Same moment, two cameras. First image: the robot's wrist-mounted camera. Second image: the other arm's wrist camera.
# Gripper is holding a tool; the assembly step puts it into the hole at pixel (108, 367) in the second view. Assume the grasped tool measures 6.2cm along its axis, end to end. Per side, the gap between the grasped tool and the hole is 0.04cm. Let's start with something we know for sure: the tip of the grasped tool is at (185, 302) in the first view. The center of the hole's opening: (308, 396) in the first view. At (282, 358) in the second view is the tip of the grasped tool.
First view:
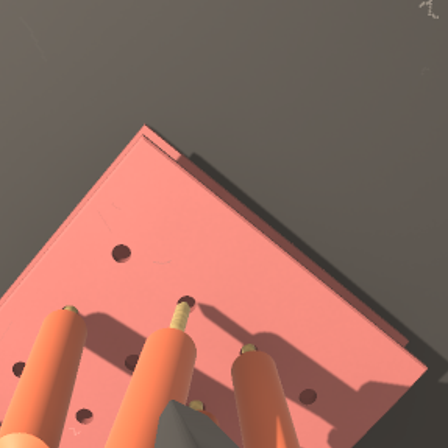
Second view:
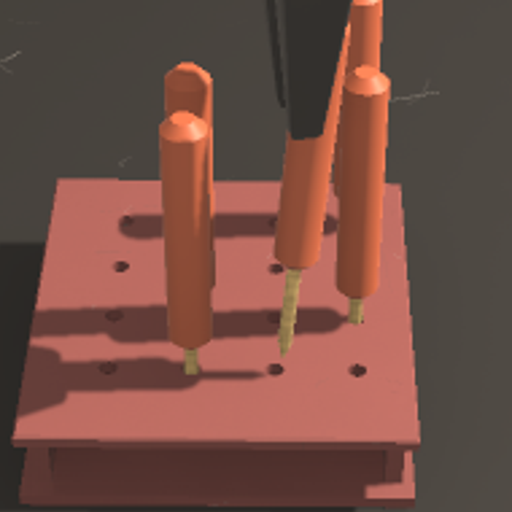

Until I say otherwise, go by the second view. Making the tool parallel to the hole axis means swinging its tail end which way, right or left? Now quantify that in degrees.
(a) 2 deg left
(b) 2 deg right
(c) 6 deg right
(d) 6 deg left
d

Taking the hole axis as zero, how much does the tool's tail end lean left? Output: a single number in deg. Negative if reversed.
-6

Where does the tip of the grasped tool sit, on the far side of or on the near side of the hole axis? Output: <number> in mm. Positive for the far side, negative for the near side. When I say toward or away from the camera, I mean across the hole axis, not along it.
-2.9

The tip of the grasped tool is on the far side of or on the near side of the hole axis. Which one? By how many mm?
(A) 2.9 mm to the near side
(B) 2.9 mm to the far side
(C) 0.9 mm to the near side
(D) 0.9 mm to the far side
A

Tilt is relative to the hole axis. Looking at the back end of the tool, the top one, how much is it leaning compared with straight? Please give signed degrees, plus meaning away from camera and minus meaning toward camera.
+4°

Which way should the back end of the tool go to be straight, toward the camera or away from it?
Toward the camera, by 4°.
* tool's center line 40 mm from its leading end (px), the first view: (150, 418)
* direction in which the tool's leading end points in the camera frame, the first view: [0.13, -0.17, 0.98]
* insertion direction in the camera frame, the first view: [0.01, -0.18, 0.98]
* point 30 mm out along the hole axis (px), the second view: (97, 222)
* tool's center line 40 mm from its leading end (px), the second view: (309, 147)
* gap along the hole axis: 3.4 mm
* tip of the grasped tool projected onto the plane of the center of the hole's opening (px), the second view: (282, 373)
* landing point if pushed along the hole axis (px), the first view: (184, 295)
